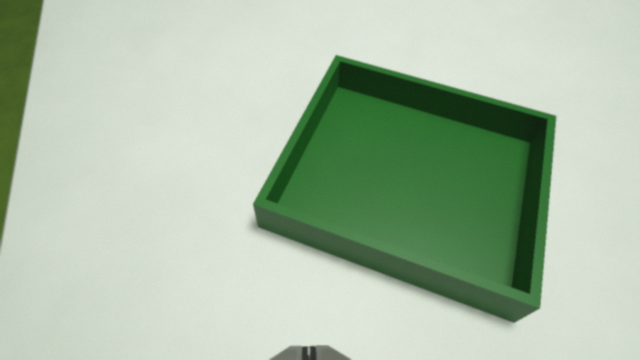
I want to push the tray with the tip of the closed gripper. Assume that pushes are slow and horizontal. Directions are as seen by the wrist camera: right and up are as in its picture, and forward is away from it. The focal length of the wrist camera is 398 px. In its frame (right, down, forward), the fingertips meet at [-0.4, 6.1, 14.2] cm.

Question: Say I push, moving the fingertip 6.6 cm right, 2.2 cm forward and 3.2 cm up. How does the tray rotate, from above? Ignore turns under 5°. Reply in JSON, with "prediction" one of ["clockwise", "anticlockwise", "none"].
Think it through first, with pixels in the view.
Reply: The push goes from [308, 350] to [470, 250].
In the view, it goes mostly right.
The center of mass is at [410, 174]. Projected to the push's height, it's at [414, 163].
The push's line passes below the center of mass.
Pushing right, below the center of mass, turns it counterclockwise.
Answer: {"prediction": "anticlockwise"}
